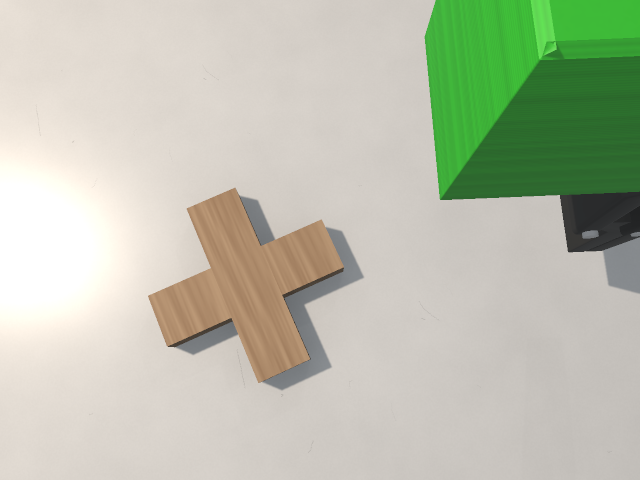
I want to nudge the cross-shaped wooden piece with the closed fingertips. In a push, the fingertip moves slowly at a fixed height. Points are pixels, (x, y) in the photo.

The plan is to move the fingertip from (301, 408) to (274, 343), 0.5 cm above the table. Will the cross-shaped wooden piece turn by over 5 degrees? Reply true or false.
false
